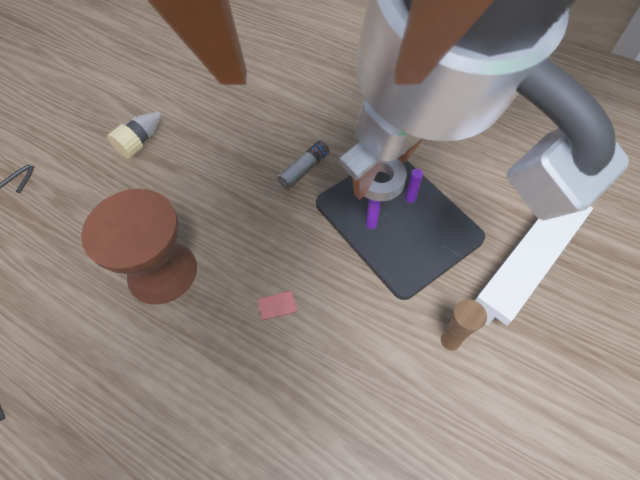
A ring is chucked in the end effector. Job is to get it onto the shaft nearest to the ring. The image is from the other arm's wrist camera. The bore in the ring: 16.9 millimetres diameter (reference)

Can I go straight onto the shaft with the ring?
Yes. It's lined up and straight, so push it straight on.
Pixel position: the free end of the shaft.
[374, 200]
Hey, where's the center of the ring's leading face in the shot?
[379, 181]
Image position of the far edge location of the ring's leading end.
[382, 162]
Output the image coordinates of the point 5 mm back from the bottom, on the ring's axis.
[380, 176]
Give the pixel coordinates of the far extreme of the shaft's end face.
[375, 195]
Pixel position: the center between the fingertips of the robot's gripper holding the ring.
[381, 177]
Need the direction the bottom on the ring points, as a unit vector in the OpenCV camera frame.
[0.02, 0.50, 0.86]
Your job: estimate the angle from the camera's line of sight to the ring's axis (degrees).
38°
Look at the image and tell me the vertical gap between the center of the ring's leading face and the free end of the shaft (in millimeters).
21.2 mm
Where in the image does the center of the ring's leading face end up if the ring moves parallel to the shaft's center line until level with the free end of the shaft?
[376, 199]
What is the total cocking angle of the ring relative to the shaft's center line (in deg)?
0°
